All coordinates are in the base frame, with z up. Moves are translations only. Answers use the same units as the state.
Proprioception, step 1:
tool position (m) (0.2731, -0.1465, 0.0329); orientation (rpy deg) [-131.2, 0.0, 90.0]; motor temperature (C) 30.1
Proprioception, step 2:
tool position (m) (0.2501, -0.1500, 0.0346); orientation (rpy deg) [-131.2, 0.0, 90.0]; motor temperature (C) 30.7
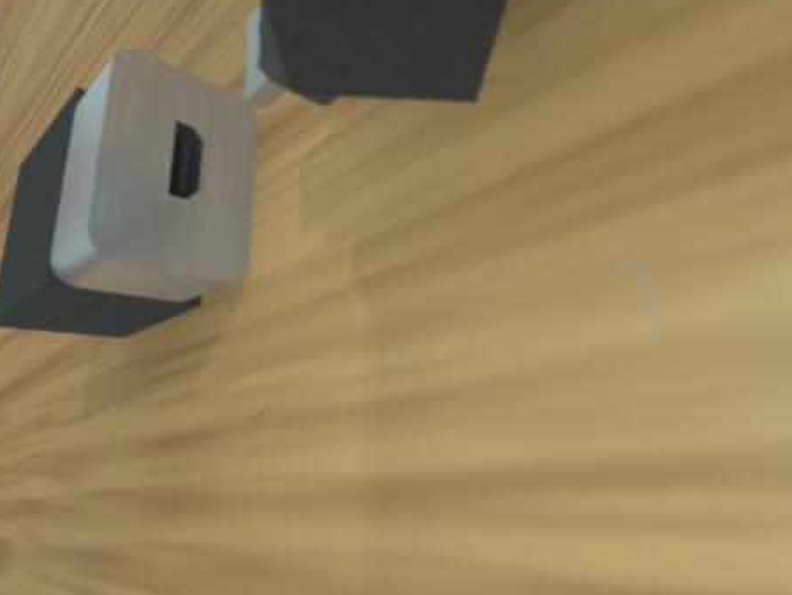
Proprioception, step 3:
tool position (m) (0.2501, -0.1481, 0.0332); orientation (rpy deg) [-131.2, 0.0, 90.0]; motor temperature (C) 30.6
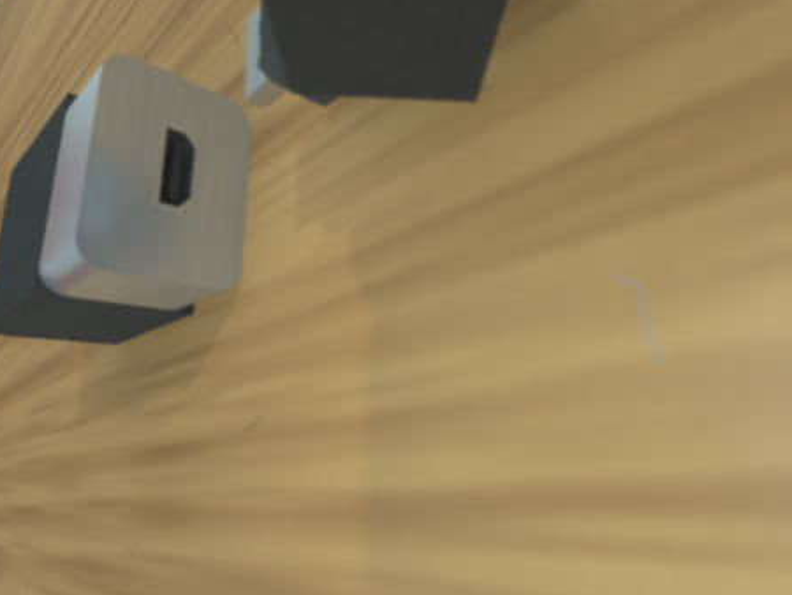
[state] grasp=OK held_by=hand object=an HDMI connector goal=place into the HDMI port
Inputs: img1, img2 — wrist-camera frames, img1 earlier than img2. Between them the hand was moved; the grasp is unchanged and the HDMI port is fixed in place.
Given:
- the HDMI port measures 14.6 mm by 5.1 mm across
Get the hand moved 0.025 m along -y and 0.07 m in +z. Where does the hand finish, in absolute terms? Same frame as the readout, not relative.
(0.2501, -0.1731, 0.1032)
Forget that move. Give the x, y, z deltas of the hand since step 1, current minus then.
(-0.0230, -0.0016, 0.0003)
